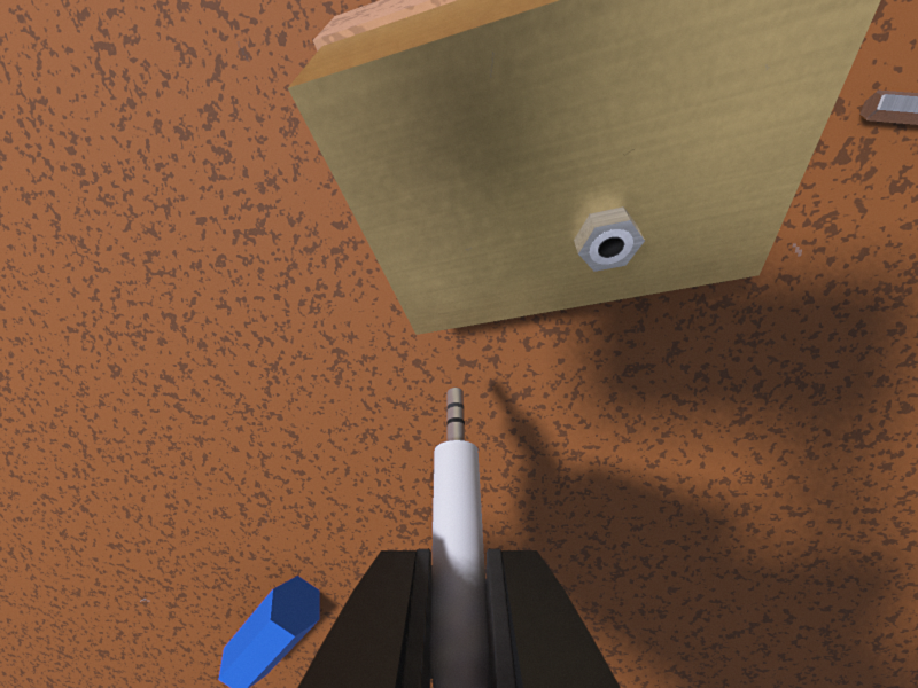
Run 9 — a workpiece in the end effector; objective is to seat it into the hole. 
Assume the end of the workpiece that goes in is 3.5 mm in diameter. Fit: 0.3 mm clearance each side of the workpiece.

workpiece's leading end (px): (455, 390)
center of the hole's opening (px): (611, 247)
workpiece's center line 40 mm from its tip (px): (459, 615)
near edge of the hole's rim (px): (612, 236)
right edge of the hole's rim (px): (624, 245)
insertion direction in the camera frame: [0.00, -0.77, 0.64]
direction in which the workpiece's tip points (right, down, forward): [-0.02, -0.75, 0.67]
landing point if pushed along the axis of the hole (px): (455, 369)
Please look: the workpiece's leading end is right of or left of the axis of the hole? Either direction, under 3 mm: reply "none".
left
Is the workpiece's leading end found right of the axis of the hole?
no
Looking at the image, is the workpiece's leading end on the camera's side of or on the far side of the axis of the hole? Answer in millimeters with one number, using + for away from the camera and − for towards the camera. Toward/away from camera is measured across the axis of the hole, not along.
27.0
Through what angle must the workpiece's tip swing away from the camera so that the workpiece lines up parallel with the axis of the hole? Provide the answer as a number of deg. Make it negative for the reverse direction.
-2
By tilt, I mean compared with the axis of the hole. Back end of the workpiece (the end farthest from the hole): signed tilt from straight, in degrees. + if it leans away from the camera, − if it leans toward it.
-2°
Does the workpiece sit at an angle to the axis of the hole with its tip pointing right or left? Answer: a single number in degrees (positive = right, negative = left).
-2
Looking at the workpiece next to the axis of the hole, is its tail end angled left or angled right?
right
